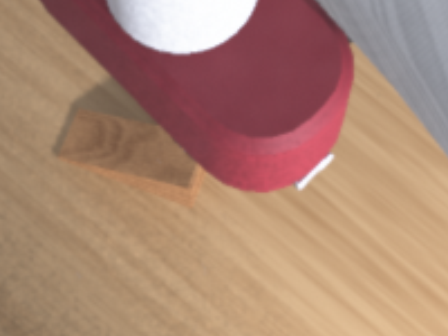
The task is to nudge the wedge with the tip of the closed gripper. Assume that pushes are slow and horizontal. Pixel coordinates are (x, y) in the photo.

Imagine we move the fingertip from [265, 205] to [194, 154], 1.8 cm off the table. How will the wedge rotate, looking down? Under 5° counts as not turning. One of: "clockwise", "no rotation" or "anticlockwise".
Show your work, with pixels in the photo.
In the photo, it goes mostly left.
The center of mass is at [152, 158].
The push's line passes above the center of mass.
Pushing left, above the center of mass, turns it counterclockwise.
Answer: anticlockwise
